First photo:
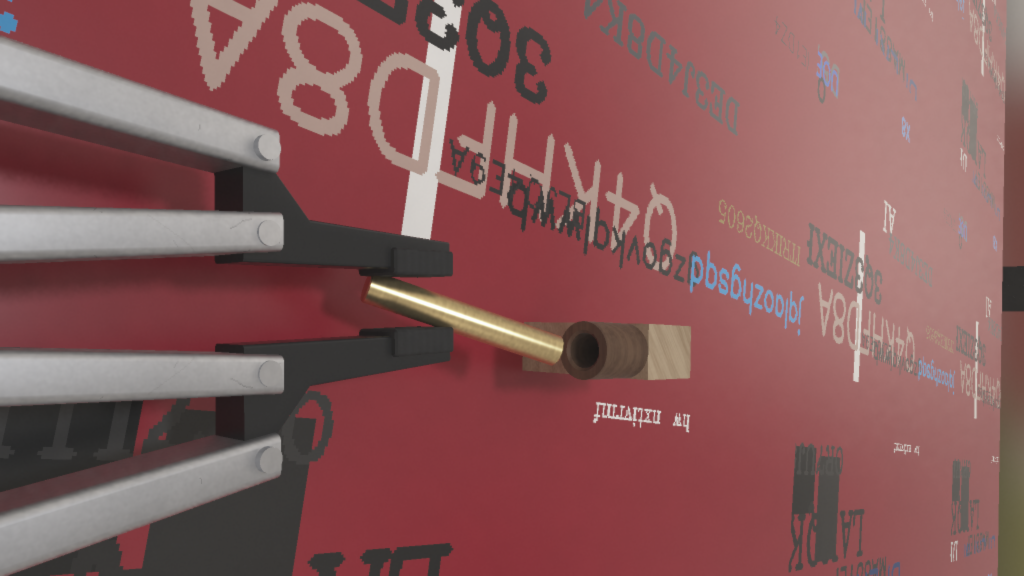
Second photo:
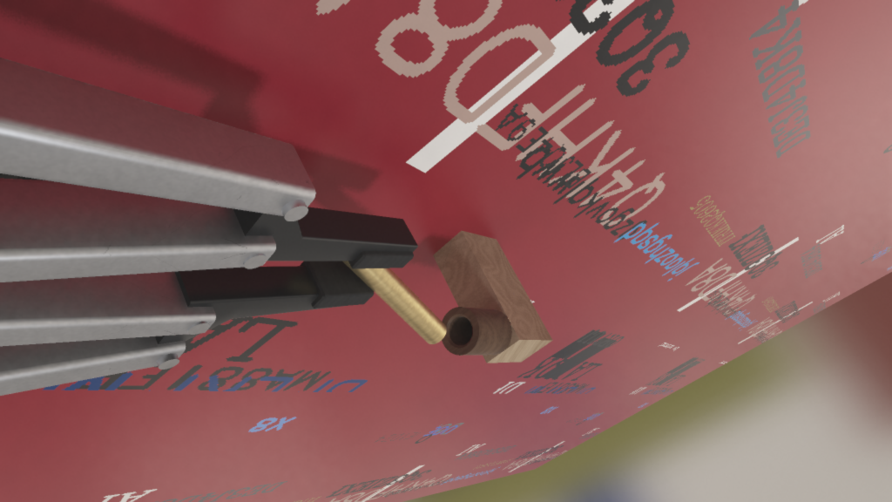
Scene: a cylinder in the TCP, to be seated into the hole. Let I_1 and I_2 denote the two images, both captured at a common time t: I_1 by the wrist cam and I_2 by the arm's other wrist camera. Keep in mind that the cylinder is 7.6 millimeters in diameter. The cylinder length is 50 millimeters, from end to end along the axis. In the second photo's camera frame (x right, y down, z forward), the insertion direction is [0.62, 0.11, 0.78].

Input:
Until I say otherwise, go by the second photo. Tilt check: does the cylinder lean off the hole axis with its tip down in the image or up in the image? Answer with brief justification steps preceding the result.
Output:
Tip at [436, 333]
30 mm back along its center line: [379, 277]
If it were straight, that would be at [366, 332]
The difference has a component of 55.7 px up in the image
At about 3.75 px/mm, that's 55.7 / 3.75 = 14.9 mm
Its tail end leans asin(14.9 / 30) = 30° that way, so its tip points down in the image
So: down

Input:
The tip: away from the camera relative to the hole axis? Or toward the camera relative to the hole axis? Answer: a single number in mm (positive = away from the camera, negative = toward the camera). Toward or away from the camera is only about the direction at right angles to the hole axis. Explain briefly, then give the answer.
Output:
The second photo: tip at [436, 333], hole at [459, 330]
The first photo: tip at [556, 351], hole at [582, 350]
Let g be the gap along the axis, d the offset away from the second photo's camera, and s the offset downward in the second photo
s ≈ 1.1 mm
In the second photo it looks 6.9 mm out along the axis: 0.59 g + 0.81 d = 6.9
In the first photo it looks 0.2 mm across the axis (down is positive): 0.82 d + 0.57 s = 0.2
Solving: g = 12.4 mm, d = -0.5 mm
So: -0.5

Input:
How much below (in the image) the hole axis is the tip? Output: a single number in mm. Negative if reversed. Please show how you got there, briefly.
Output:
Tip at [436, 333], hole at [459, 330]
Gap along the axis ≈ 12.3 mm
Pushed straight in, it lands at [460, 334]
Its miss has a component of 3.6 px down in the image
Scale that way ≈ 3.18 px/mm
Offset = 3.6 / 3.18 = 1.1 mm
So: 1.1
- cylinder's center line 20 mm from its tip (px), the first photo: [484, 326]
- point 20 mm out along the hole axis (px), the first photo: [532, 349]
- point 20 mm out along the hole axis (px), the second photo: [418, 329]
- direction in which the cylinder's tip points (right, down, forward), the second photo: [0.52, 0.59, 0.62]
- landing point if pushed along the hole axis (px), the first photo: [586, 351]
